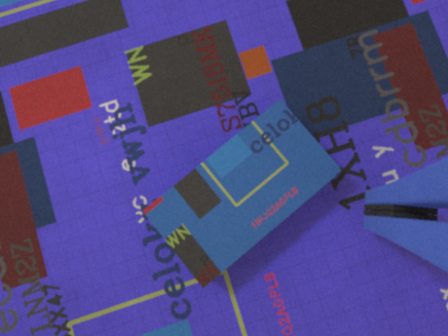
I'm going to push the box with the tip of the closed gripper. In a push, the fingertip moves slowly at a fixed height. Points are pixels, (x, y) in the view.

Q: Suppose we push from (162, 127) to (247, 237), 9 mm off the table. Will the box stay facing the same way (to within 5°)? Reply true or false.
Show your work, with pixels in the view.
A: In the view, it goes mostly down.
The center of mass is at (243, 191).
The push's line passes left of the center of mass.
Pushing down, left of the center of mass, turns it counterclockwise.
Answer: false
